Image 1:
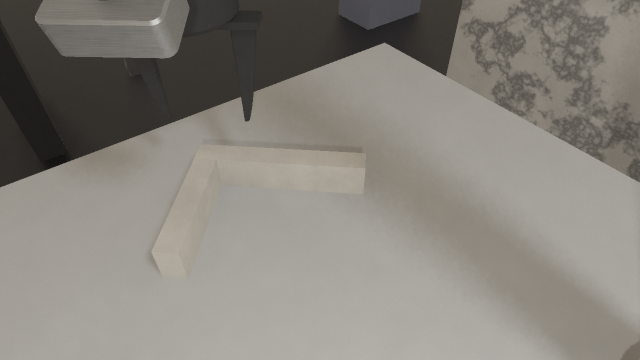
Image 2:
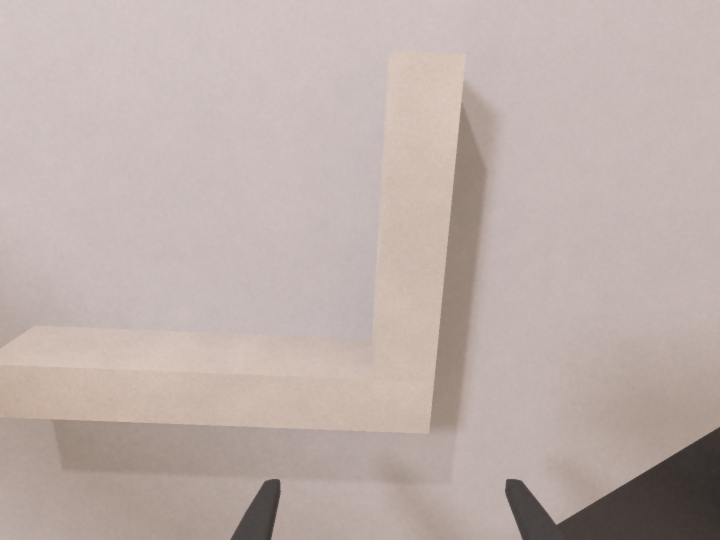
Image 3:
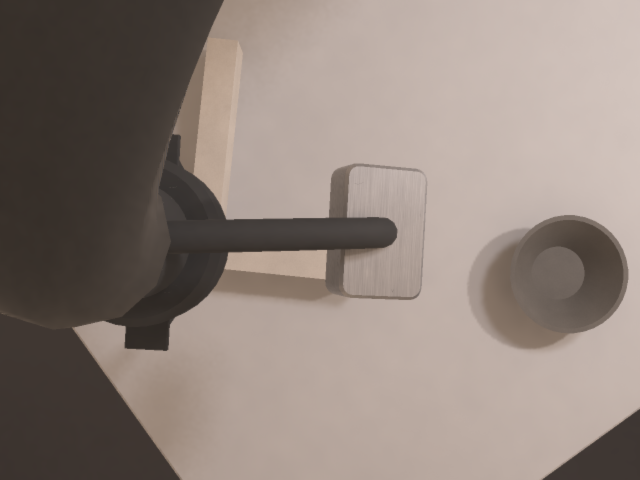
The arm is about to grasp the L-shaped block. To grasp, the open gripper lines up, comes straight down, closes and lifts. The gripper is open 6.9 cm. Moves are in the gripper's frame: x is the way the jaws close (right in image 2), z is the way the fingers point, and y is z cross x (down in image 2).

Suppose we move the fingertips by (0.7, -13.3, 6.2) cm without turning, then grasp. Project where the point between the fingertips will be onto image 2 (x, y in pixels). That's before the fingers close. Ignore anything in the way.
(408, 38)

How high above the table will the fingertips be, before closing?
0.8 cm

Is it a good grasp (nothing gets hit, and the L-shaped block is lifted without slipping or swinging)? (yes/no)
no
